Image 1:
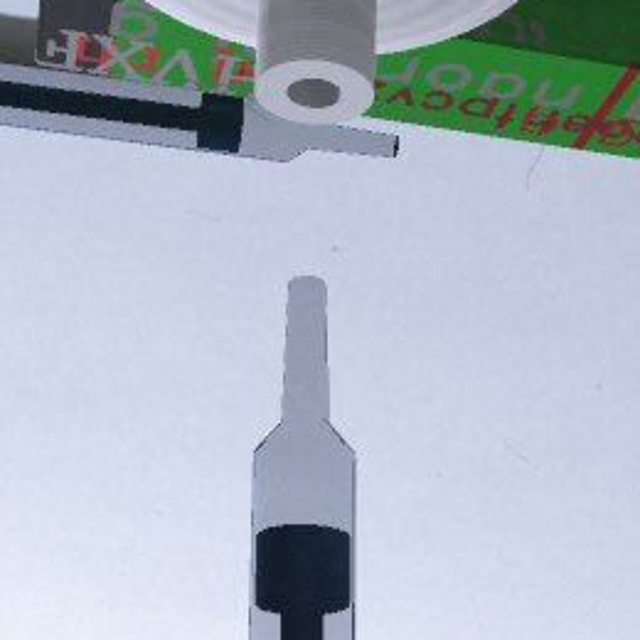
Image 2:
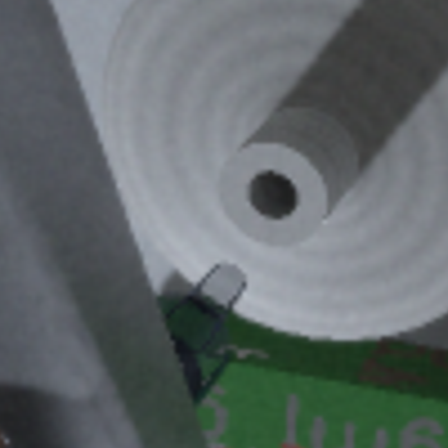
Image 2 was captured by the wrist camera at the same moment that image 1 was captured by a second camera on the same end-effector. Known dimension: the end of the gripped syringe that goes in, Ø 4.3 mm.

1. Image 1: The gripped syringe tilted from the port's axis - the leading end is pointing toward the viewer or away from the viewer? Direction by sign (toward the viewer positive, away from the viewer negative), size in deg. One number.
-1

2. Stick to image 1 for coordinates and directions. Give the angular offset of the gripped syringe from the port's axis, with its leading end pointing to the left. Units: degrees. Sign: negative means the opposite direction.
1

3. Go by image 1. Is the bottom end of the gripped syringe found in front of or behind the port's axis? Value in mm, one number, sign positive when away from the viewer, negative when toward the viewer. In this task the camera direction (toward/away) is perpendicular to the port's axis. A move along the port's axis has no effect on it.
3

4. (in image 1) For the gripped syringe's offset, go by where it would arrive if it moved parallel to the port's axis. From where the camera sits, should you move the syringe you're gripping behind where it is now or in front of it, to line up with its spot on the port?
In front
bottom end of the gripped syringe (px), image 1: (307, 283)
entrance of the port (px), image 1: (314, 93)
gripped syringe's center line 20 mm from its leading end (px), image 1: (304, 492)
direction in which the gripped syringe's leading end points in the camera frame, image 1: [-0.01, -0.95, 0.30]
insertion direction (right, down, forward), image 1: [0.02, -0.96, 0.29]
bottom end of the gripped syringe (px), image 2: (228, 279)
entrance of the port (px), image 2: (273, 195)
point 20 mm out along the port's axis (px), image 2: (217, 258)
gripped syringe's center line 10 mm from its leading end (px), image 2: (199, 315)
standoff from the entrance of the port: 18 mm
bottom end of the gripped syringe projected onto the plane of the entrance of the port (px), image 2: (276, 221)
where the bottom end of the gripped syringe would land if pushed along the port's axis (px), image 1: (314, 109)
